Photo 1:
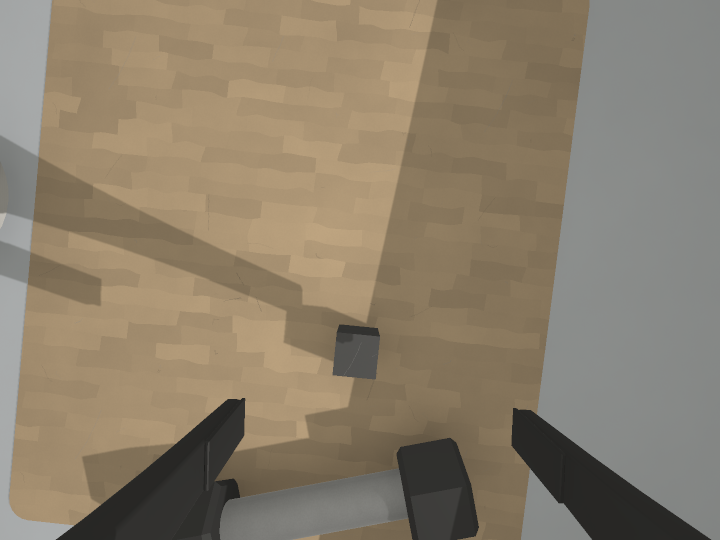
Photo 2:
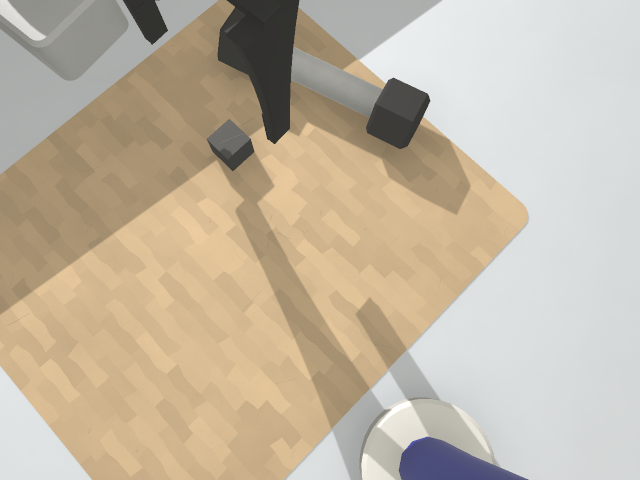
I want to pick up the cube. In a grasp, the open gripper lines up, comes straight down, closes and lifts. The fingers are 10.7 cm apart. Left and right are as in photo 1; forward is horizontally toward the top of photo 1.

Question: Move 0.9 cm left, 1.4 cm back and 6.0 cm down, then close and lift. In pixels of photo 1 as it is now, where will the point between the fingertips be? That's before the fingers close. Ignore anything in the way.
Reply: (356, 396)

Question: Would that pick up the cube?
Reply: No.
